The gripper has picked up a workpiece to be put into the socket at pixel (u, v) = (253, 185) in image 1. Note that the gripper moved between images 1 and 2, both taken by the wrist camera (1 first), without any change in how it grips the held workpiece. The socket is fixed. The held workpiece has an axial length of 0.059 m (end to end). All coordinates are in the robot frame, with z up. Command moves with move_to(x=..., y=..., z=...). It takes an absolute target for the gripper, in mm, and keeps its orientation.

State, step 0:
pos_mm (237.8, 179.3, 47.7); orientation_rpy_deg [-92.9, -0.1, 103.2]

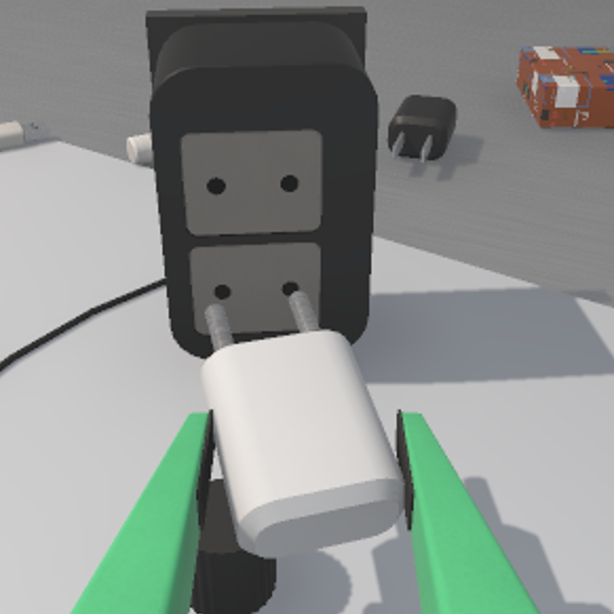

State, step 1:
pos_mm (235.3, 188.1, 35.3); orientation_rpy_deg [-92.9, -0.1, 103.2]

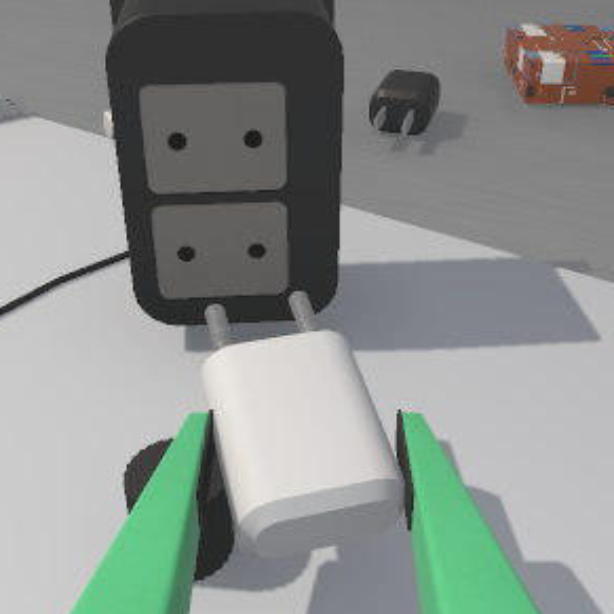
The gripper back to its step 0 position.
move_to(x=237.8, y=179.3, z=47.7)
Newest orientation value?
[-92.9, -0.1, 103.2]
